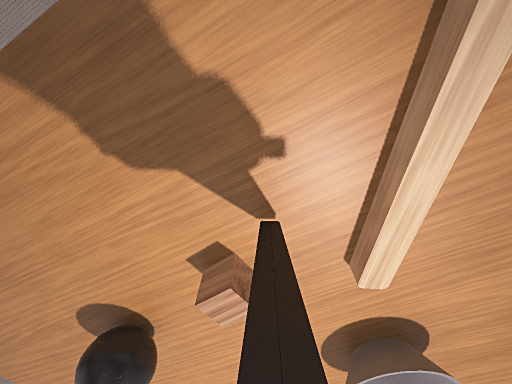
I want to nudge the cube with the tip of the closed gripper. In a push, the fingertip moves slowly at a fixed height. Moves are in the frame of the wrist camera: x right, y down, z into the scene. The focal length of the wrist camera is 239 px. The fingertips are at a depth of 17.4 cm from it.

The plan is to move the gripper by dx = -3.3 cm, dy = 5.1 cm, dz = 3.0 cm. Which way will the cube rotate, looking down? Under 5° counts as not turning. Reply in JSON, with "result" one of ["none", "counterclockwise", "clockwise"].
{"result": "counterclockwise"}
